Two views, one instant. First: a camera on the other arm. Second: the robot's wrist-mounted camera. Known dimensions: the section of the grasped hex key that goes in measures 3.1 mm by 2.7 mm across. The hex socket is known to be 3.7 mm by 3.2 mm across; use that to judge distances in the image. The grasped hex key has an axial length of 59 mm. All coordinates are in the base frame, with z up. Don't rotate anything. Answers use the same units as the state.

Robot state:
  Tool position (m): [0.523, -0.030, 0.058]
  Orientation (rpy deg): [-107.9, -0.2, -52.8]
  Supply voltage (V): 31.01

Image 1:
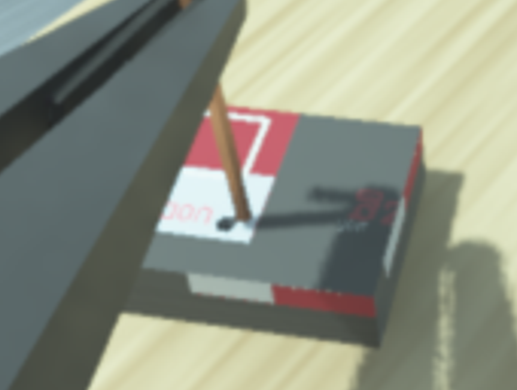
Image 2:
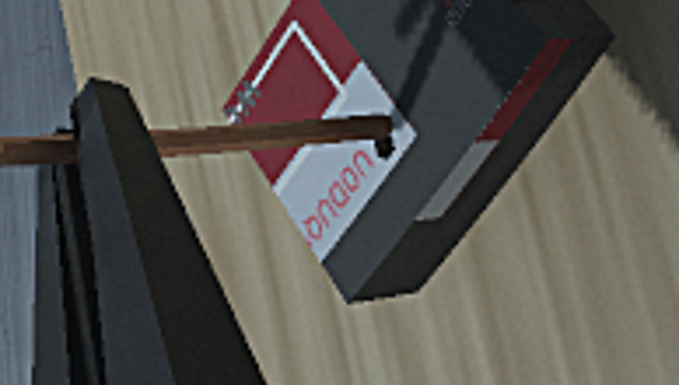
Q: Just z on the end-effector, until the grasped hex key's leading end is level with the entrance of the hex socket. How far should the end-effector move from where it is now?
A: [0.000, 0.000, -0.002]
